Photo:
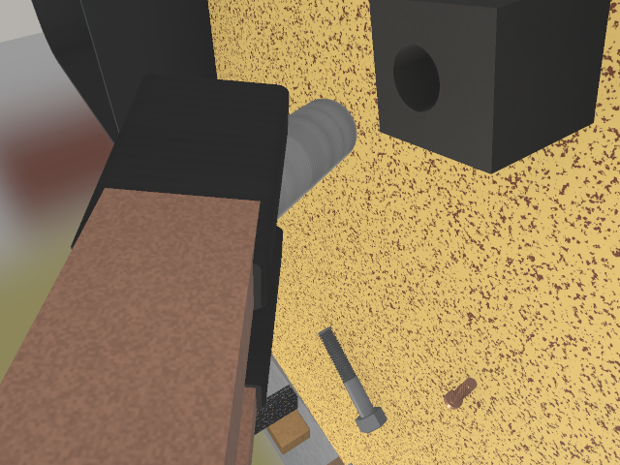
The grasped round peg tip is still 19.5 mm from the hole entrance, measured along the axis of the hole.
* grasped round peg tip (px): (326, 130)
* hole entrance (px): (415, 79)
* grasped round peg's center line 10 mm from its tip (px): (302, 148)
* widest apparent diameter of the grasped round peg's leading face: 65 px
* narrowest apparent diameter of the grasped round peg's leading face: 56 px
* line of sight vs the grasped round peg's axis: 30°
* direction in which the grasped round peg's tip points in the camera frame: [0.43, -0.45, 0.78]
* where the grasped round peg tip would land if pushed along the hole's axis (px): (406, 99)
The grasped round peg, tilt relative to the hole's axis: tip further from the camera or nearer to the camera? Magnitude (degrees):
32° further
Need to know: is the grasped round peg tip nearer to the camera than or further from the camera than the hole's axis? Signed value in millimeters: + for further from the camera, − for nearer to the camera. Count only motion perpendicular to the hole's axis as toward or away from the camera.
4
